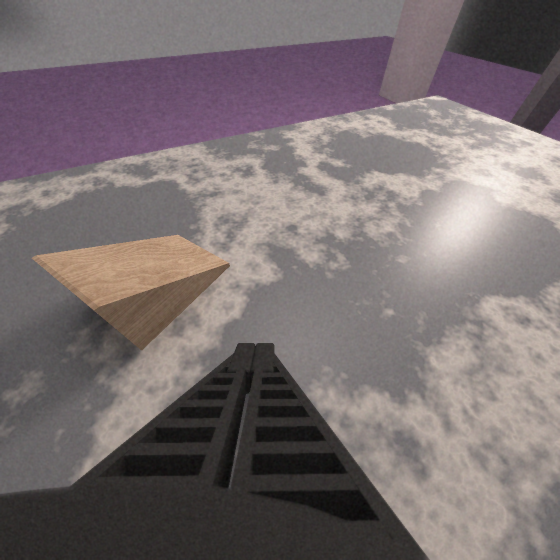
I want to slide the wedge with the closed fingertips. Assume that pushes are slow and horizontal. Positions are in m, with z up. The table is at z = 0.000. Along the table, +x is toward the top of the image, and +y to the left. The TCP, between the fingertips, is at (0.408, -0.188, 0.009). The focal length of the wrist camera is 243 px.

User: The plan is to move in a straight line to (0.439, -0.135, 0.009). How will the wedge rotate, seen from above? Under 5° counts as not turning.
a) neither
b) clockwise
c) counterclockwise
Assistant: a

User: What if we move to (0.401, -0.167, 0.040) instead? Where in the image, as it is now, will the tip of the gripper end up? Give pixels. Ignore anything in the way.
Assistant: (189, 341)

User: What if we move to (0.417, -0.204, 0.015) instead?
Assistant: (289, 330)
